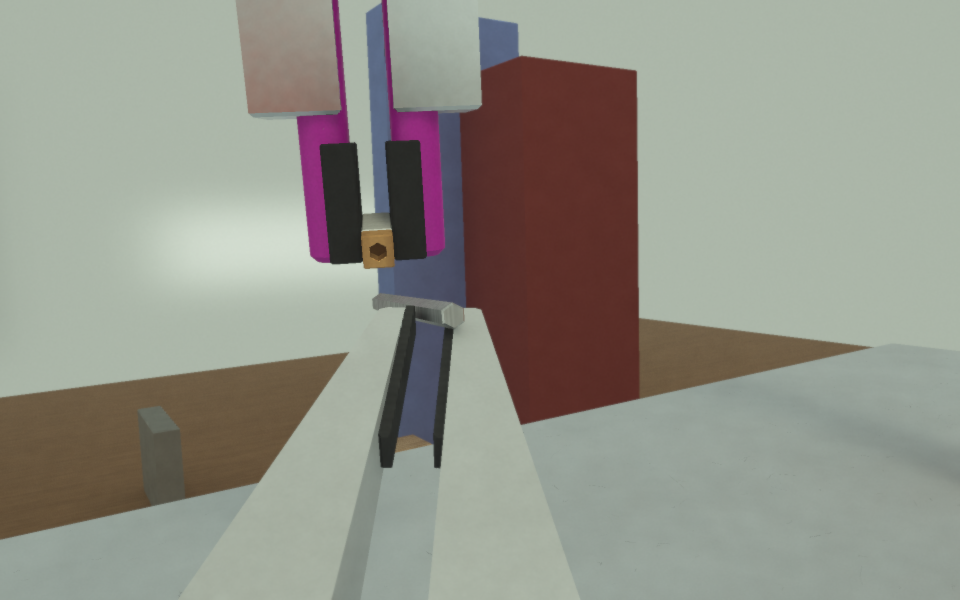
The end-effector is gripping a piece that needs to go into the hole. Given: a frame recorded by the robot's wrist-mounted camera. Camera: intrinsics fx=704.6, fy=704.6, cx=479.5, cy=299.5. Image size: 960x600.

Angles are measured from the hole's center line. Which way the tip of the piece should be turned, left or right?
It should be turned to the right.

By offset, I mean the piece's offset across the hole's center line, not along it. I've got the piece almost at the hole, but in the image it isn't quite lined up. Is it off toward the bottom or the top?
bottom

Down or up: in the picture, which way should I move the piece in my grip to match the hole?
up

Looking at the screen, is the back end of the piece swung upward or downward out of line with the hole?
upward
